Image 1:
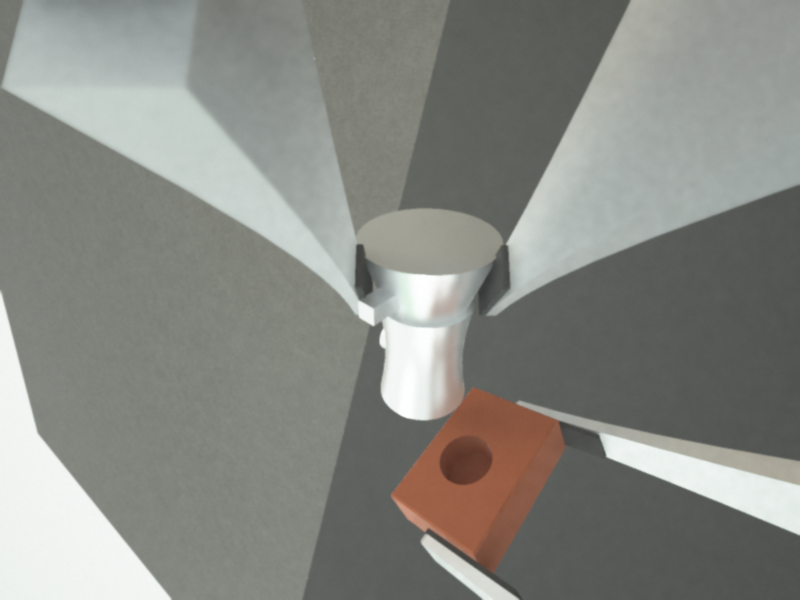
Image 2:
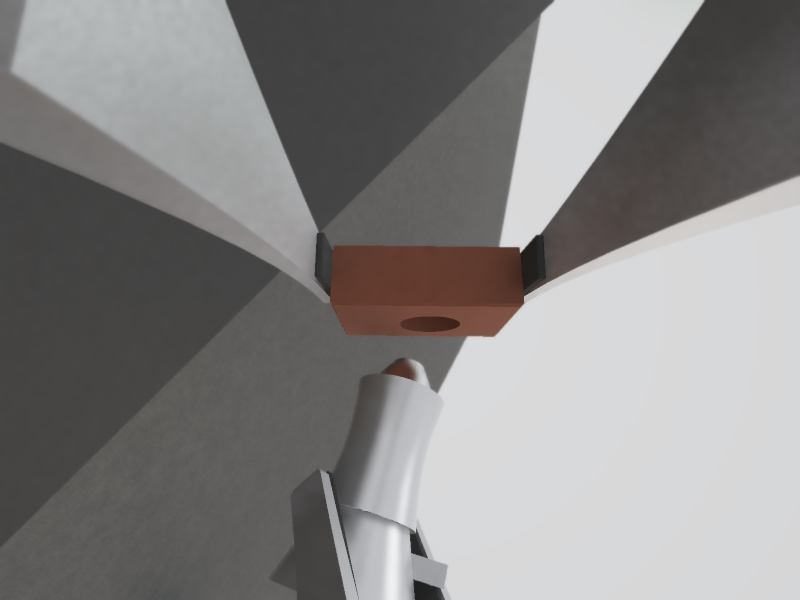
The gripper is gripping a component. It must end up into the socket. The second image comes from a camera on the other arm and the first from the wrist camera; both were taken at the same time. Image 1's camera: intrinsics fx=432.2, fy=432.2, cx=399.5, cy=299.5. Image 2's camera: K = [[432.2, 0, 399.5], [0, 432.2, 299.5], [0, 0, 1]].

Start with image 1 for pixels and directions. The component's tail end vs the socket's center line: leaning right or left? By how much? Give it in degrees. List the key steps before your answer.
Leading end at (421, 407)
50 mm back along its center line: (425, 305)
If it were straight, that would be at (370, 314)
The difference has a component of 52.7 px right
At about 3.0 px/mm, that's 52.7 / 3.0 = 17.6 mm
Its tail end leans asin(17.6 / 50) = 21° that way, so its leading end points left
Answer: 21 degrees right

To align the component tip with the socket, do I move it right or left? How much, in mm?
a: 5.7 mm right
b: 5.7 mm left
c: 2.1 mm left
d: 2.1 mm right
a

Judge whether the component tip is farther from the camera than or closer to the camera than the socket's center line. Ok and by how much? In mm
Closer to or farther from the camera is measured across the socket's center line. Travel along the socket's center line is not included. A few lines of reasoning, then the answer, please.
Image 1: leading end at (421, 407), socket at (465, 459)
Image 2: leading end at (409, 365), socket at (429, 324)
Let g be the gap along the axis, d the offset away from image 1's camera, and s the offset to the right in image 1
s ≈ -5.7 mm
In image 1 it looks 24.3 mm out along the axis: 0.58 g + 0.81 d + 0.02 s = 24.3
In image 2 it looks 15.2 mm out along the axis: 0.97 g + 0.22 d - 0.14 s = 15.2
Solving: g = 9.6 mm, d = 23.3 mm
Answer: 23.3 mm farther
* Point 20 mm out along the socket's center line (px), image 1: (448, 426)
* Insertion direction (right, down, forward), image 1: [0.37, 0.76, 0.54]
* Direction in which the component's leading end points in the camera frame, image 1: [0.00, 0.82, 0.57]
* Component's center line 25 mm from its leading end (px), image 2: (390, 430)
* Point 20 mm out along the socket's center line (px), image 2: (430, 386)
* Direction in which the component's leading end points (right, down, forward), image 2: [0.26, -0.80, 0.54]
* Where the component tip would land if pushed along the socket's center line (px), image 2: (409, 340)
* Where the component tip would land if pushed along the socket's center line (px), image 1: (429, 422)
